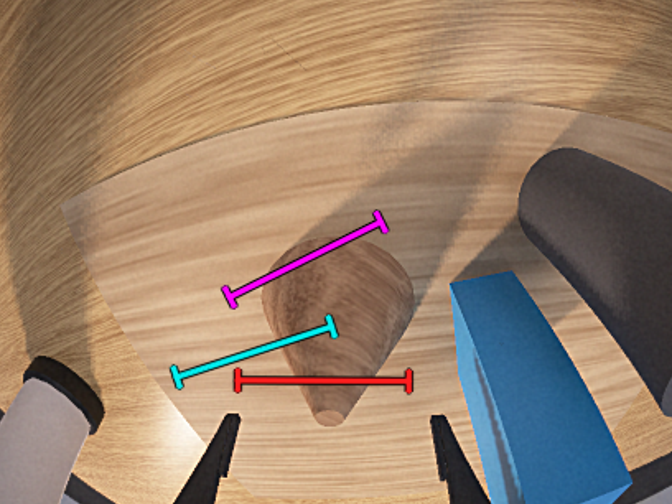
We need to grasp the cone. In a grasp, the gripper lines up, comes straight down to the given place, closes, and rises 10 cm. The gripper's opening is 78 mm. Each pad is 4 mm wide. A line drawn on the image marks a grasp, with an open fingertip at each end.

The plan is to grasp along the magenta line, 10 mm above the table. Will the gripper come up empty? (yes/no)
yes
